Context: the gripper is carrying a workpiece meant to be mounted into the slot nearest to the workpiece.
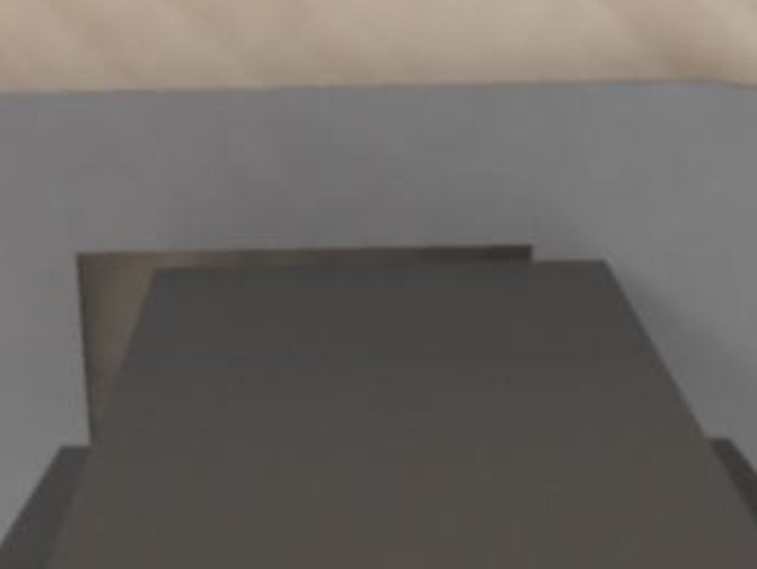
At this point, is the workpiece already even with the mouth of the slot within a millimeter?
yes
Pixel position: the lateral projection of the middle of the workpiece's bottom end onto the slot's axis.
(308, 376)
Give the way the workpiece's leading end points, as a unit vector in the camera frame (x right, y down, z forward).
[0.02, -0.22, 0.98]
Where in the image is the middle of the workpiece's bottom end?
(380, 382)
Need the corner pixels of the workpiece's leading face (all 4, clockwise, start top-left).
(160, 270), (599, 262), (592, 491), (173, 496)
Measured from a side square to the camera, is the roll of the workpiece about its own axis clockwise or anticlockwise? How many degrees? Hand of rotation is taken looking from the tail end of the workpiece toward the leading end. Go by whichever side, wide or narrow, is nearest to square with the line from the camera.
clockwise, 3.6 degrees
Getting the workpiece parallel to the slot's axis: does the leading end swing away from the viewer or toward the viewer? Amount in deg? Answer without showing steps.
0.0 degrees
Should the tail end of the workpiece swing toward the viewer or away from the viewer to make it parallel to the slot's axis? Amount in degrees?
0.0 degrees
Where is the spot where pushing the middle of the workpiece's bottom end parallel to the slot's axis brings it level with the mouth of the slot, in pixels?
(380, 381)
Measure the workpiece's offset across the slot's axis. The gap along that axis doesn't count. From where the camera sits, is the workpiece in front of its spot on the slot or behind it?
behind
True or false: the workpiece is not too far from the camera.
False
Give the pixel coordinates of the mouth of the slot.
(308, 375)
